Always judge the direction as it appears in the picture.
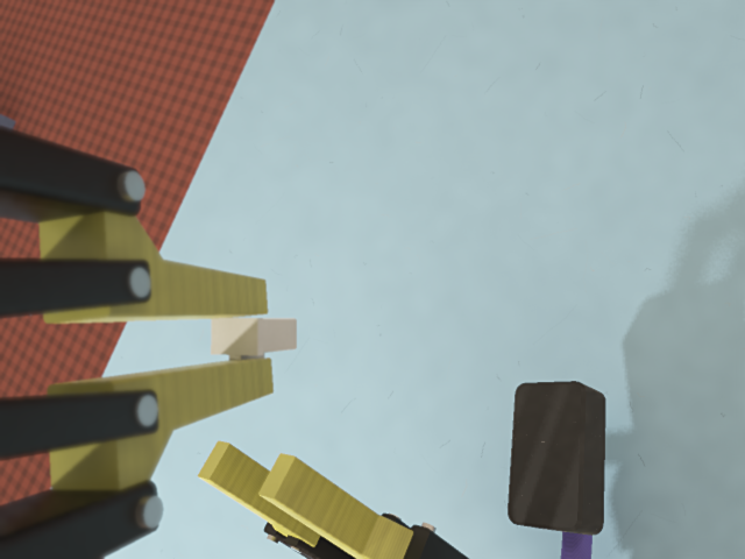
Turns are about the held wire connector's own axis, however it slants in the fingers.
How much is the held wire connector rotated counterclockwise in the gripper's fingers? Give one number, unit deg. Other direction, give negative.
-5
